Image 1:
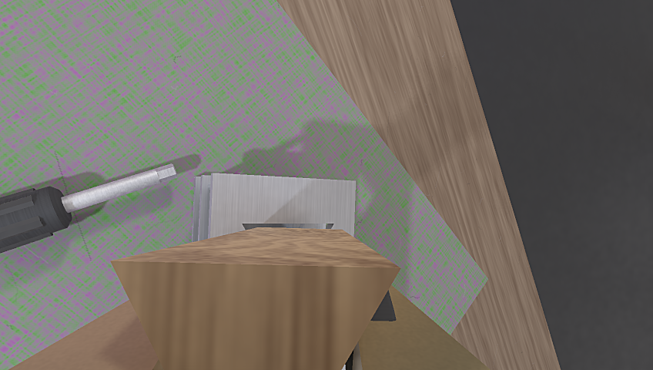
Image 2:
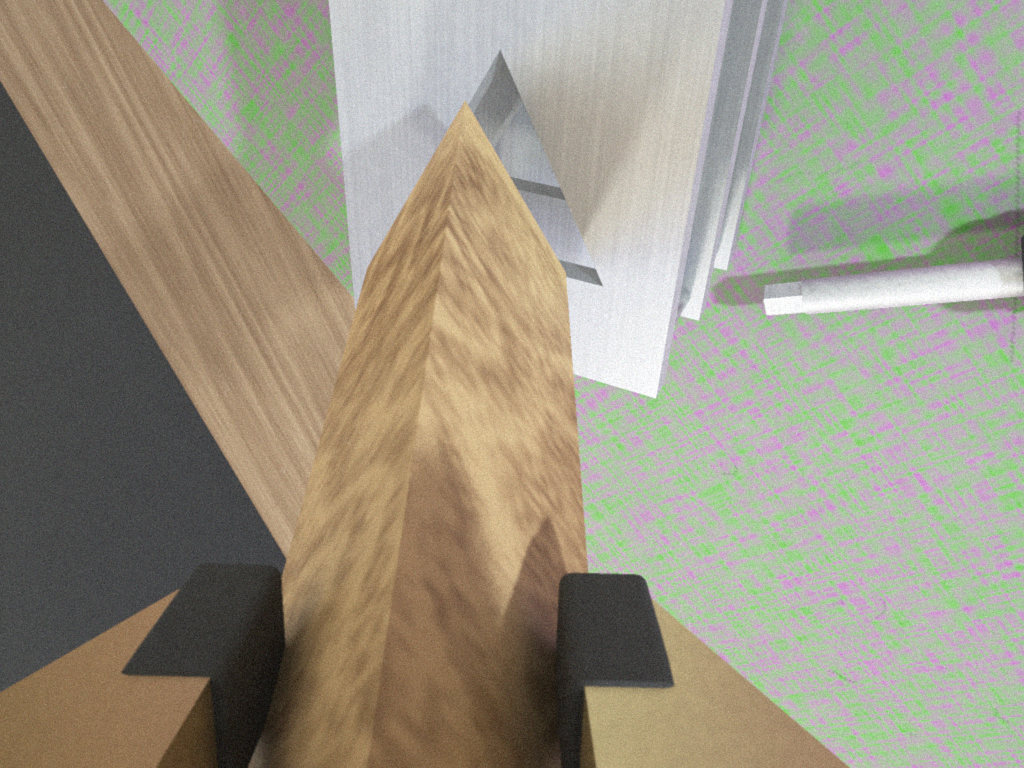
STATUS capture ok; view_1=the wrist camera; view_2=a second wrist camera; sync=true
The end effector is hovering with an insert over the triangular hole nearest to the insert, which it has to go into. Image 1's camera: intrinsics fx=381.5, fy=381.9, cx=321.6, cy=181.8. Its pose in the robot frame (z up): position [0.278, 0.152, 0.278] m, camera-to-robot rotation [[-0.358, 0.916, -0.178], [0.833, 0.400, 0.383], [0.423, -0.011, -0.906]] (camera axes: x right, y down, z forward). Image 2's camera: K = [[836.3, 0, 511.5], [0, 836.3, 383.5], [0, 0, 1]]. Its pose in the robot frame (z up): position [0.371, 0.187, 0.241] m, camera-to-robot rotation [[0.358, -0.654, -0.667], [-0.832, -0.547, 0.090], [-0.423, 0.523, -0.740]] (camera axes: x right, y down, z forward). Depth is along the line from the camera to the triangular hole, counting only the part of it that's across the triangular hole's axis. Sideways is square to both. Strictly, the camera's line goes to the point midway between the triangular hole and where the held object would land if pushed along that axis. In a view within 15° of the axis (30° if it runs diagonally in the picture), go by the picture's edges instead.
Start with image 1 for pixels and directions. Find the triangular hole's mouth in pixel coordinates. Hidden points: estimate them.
(289, 251)
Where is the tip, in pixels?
(299, 252)
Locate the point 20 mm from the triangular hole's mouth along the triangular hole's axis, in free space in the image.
(304, 258)
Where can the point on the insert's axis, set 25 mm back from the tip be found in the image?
(296, 258)
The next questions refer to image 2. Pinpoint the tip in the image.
(466, 218)
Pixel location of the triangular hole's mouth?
(496, 195)
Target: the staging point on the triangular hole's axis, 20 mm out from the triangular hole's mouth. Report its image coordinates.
(448, 234)
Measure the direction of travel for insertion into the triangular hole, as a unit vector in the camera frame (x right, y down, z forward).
[0.42, -0.52, 0.74]
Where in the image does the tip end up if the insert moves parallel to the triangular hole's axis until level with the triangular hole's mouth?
(489, 199)
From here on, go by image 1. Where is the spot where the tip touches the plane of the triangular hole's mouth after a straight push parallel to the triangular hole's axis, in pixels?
(292, 249)
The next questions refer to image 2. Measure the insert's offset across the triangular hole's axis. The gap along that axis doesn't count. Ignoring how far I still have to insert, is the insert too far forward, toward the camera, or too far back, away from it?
It's too far back.
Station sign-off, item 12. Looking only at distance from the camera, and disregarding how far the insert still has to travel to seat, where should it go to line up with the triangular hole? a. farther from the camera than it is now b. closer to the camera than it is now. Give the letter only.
b
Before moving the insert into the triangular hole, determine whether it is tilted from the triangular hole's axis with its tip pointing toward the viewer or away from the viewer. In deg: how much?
16° away
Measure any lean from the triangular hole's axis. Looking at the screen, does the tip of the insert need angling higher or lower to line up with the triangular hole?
Lower
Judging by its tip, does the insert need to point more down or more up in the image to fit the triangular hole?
down
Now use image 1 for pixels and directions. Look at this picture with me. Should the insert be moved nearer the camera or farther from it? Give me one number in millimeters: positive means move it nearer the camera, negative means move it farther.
+0.8 mm
